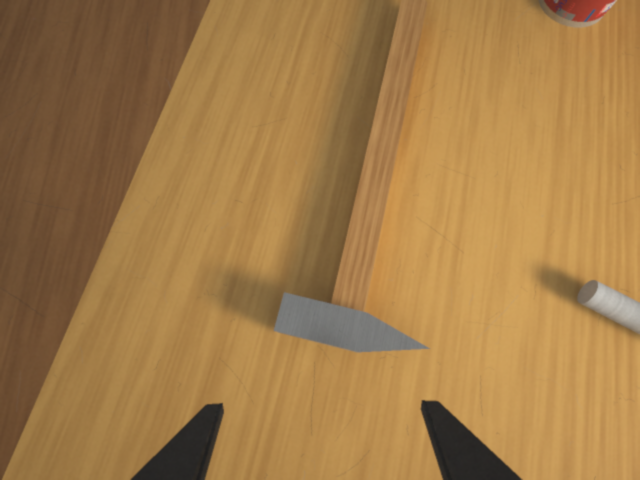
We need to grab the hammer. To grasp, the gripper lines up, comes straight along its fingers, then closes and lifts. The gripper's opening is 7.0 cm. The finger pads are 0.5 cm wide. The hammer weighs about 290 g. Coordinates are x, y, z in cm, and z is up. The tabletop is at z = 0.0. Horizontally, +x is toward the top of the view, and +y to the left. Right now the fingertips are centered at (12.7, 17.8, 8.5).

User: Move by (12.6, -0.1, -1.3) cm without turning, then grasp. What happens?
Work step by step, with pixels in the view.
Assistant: Open fingertips: (253, 123) and (396, 121)
Their height above the table: 7.2 cm
Way in: clear.
Between the pads: nothing. They close 8.4 cm to the side of it.
Answer: The fingers miss it, and close on air.

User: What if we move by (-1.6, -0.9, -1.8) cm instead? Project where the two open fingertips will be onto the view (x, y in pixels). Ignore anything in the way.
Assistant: (254, 444) and (434, 442)

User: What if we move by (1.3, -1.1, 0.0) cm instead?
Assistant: (256, 368) and (448, 365)
